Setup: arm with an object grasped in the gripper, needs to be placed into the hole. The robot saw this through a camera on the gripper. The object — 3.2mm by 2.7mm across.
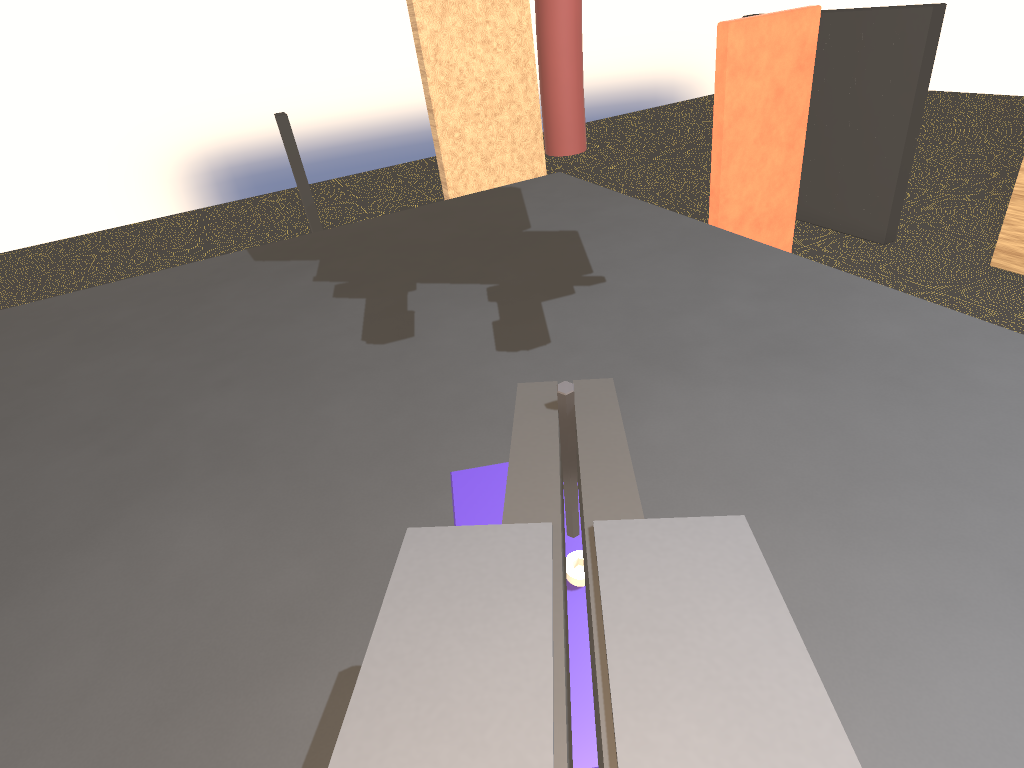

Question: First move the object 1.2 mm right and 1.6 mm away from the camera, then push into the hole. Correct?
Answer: No. That move goes the wrong way. Roll the object 9° counterclockwise, as seen from its back end. Move the object 1.2 mm right and 1.6 mm toward the camera. Then slide it straight in.
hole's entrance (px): (579, 564)
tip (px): (573, 532)
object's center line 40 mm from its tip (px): (566, 416)
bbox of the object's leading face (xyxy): [566, 525, 579, 538]
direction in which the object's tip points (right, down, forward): [0.09, 0.67, 0.74]
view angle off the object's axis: 28°
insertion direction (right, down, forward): [0.09, 0.67, 0.74]
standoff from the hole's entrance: 12.5 mm
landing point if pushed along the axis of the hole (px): (574, 558)
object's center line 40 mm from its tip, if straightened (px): (566, 416)
